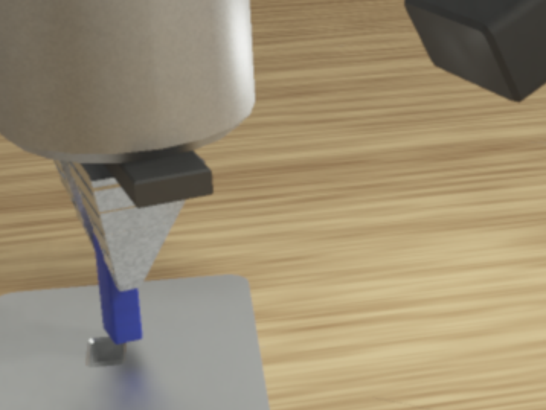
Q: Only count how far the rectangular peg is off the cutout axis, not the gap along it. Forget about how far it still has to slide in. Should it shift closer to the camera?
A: Yes

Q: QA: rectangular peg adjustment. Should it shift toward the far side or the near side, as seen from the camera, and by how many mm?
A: Near side, 1.3 mm

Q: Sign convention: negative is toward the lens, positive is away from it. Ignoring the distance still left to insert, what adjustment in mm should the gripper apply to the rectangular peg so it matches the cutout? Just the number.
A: -1.3

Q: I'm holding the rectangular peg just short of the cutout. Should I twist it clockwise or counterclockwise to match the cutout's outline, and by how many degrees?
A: Clockwise, 16 degrees.

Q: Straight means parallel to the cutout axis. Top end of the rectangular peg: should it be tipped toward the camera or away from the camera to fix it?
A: toward

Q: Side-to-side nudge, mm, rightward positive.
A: -4.7 mm
